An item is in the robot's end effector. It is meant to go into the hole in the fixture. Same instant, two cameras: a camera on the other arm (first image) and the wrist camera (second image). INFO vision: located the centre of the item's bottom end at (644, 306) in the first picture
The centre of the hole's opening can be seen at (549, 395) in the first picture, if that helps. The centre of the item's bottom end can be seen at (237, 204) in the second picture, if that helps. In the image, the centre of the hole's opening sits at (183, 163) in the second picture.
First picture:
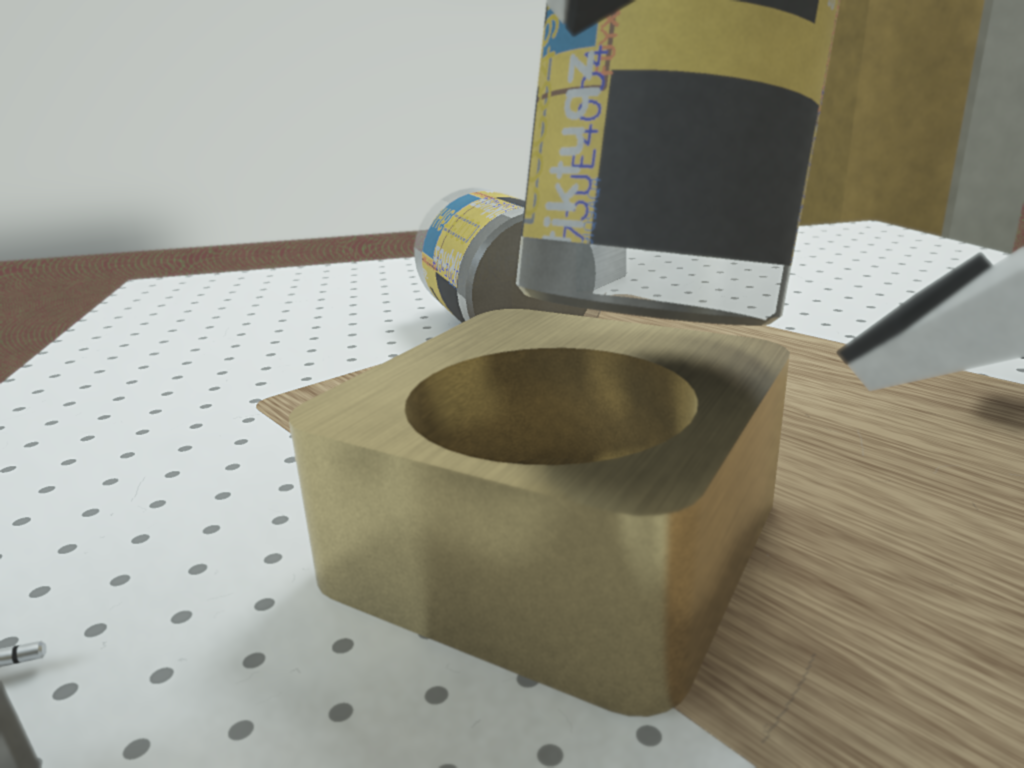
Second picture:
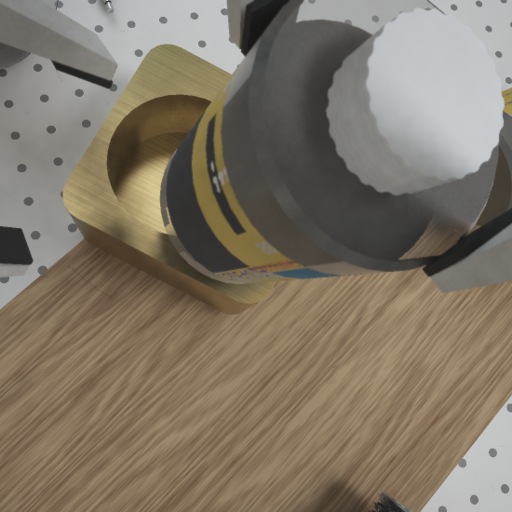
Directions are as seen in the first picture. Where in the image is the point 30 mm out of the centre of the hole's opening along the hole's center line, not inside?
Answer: (546, 261)
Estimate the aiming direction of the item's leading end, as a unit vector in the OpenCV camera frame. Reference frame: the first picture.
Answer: [-0.11, 0.97, 0.20]
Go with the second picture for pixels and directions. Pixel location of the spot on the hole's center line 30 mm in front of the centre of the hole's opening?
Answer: (188, 126)
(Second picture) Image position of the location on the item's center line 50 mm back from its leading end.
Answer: (302, 169)
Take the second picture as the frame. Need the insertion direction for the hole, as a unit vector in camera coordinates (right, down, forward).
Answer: [-0.12, 0.18, 0.98]
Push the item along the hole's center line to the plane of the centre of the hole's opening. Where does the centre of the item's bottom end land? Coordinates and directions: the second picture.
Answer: (231, 216)
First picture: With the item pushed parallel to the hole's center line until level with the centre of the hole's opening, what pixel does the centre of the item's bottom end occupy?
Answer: (642, 362)
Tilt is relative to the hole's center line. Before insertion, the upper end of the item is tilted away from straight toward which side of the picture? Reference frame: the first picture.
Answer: Right
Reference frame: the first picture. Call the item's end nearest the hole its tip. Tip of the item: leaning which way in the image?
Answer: Left
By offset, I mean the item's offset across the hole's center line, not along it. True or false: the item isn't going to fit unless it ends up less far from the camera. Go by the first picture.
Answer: True
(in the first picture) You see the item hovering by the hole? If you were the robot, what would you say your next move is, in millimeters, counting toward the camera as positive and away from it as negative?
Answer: +21.1 mm
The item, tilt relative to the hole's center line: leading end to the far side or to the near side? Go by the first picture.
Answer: near side
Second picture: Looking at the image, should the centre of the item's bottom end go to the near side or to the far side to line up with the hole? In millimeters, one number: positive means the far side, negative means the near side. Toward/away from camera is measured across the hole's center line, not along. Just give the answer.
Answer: 16.5
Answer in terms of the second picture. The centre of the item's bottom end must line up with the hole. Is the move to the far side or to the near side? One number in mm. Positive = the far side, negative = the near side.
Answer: 16.5
